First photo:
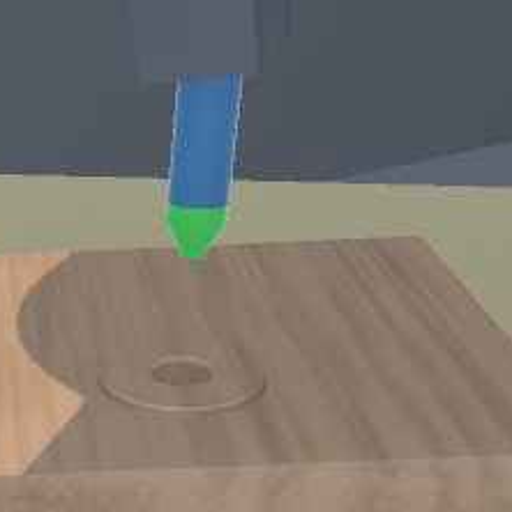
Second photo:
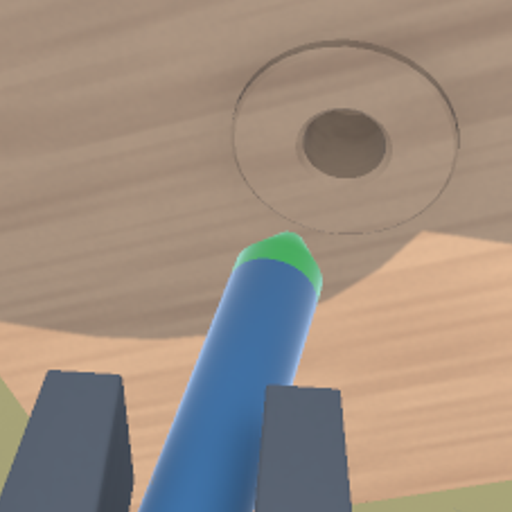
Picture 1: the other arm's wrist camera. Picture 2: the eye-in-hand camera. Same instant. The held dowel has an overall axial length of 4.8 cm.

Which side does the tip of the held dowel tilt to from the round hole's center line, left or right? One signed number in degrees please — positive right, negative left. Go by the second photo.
7
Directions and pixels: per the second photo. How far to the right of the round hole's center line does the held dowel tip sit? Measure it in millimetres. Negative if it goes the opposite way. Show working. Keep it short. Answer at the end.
Tip at (289, 243), round hole at (343, 148)
Gap along the axis ≈ 14.3 mm
Pushed straight in, it lands at (305, 147)
Its miss has a component of 38.7 px left
Scale that way ≈ 10.51 px/mm
Offset = 38.7 / 10.51 = 3.7 mm
Answer: -3.7
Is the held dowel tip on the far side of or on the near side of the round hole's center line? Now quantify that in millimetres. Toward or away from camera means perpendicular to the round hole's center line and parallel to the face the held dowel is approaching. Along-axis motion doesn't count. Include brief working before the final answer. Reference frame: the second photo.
The second photo: tip at (289, 243), round hole at (343, 148)
The first photo: tip at (192, 256), round hole at (181, 370)
Let g be the gap along the axis, d the offset away from the second photo's camera, and s the offset to the right in the second photo
s ≈ -3.7 mm
In the second photo it looks 8.7 mm out along the axis: 0.59 g + 0.81 d + 0.02 s = 8.7
In the first photo it looks 14.5 mm out along the axis: 0.9 g + 0.12 d - 0.42 s = 14.5
Solving: g = 14.3 mm, d = 0.4 mm
Answer: Far side, 0.4 mm
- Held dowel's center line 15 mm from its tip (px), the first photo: (204, 135)
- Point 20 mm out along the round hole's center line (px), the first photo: (189, 223)
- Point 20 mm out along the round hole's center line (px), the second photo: (327, 288)
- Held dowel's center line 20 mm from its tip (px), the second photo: (233, 404)
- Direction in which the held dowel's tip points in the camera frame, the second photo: [0.18, -0.65, 0.73]
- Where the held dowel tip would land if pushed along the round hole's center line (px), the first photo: (186, 358)
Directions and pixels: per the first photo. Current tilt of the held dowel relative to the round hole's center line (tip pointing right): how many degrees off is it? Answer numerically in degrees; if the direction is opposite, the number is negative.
-3
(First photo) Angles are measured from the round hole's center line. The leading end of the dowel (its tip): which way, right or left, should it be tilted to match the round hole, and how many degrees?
Right, 3°
